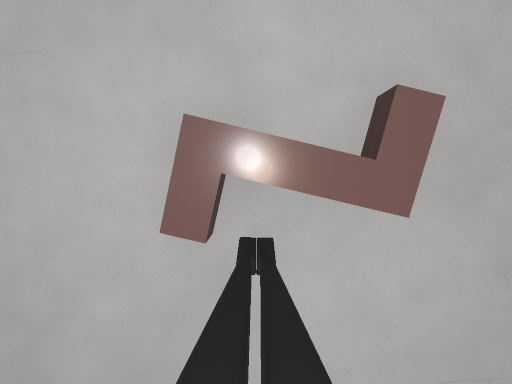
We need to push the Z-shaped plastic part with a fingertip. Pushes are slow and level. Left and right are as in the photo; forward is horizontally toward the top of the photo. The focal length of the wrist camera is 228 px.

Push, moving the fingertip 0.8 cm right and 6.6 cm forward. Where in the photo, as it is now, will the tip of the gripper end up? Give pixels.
(273, 106)

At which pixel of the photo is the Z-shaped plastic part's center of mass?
(295, 166)

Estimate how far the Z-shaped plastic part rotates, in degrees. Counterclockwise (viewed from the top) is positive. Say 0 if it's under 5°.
-29
